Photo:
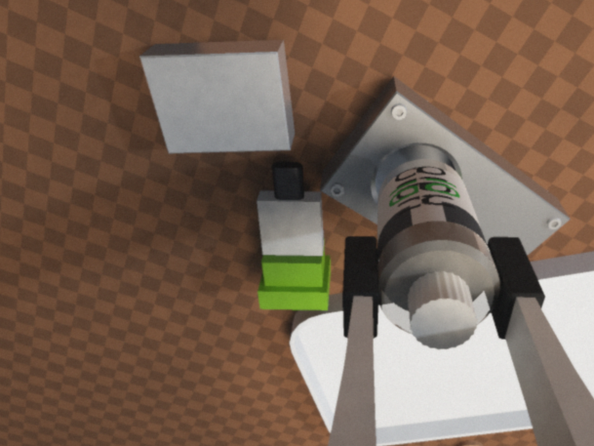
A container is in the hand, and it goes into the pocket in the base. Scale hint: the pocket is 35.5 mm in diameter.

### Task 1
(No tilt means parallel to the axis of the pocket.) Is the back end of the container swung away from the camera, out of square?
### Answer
No
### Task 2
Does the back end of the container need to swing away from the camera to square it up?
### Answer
Yes
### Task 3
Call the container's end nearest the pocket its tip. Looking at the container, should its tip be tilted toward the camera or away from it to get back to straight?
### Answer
toward
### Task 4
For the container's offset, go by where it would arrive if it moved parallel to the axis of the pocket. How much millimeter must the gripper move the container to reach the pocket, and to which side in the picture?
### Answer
1.1 mm to the left
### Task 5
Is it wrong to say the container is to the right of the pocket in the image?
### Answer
No
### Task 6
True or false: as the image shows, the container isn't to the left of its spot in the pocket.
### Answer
True
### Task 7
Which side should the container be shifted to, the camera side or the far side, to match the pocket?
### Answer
The far side, 4.9 mm.
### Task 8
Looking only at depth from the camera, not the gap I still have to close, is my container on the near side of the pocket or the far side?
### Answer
It's on the near side.
